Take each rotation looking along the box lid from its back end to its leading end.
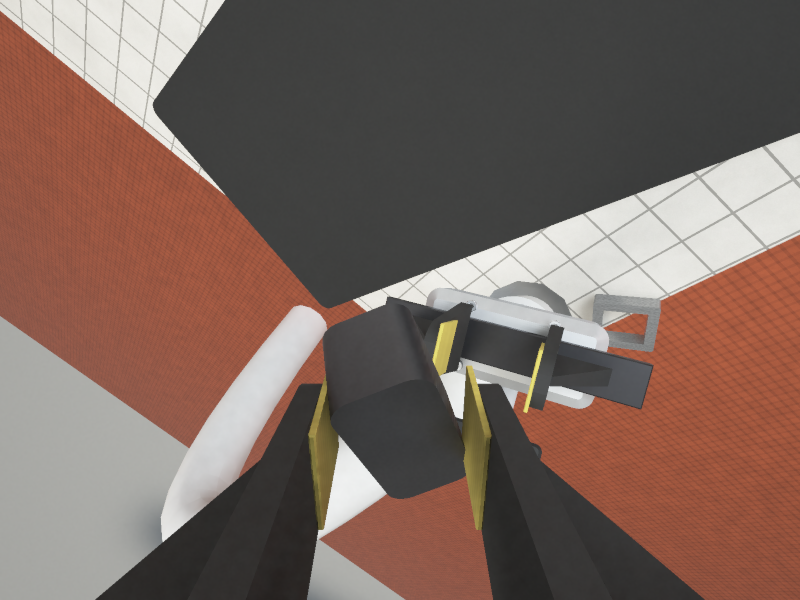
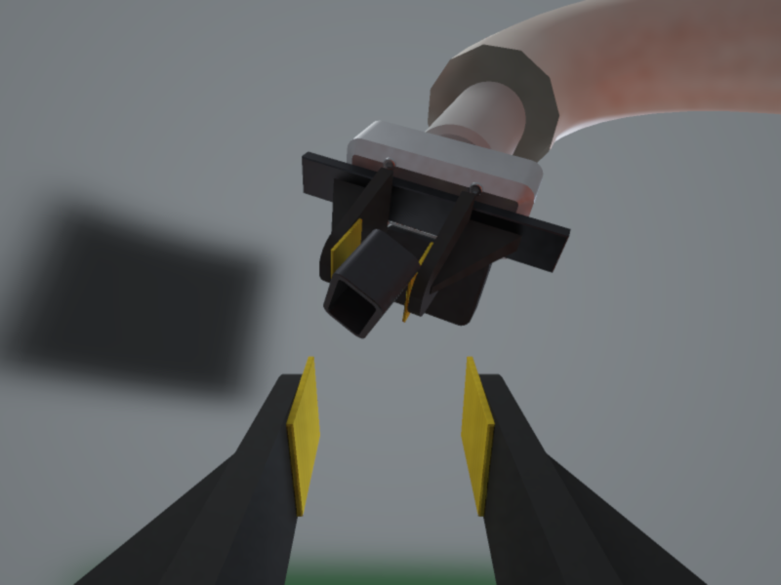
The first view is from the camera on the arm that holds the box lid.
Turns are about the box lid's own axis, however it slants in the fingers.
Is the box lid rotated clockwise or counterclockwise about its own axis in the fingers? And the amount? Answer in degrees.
19° counterclockwise

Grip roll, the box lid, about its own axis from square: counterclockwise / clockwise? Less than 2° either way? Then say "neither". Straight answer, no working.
counterclockwise
